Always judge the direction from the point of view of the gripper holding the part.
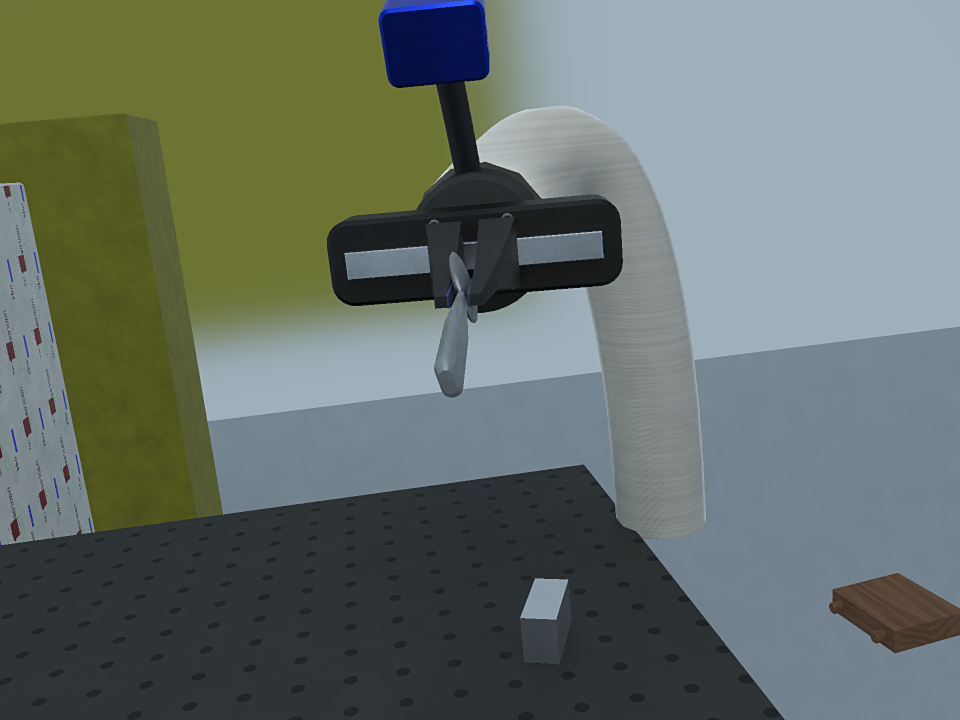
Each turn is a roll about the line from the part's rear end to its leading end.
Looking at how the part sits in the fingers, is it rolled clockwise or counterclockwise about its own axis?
Clockwise
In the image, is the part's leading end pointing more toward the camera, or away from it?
Toward
